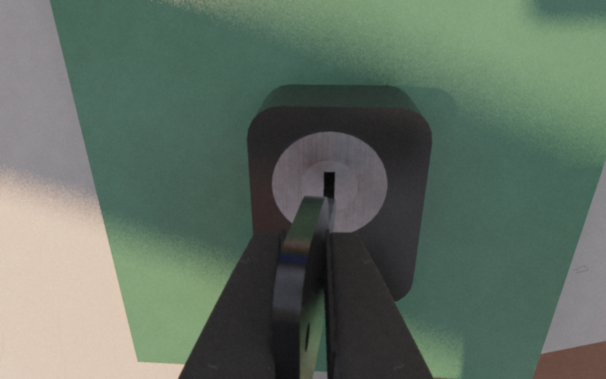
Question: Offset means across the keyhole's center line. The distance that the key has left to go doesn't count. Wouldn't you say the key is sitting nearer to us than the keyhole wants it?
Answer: No

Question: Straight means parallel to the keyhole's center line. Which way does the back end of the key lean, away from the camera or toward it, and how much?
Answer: Toward the camera, 2 degrees.

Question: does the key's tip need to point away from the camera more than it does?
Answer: no

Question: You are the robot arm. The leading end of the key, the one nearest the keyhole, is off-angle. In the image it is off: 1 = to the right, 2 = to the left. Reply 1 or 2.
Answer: 1

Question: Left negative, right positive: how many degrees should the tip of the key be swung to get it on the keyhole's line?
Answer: -6°

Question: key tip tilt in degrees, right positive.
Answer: 6
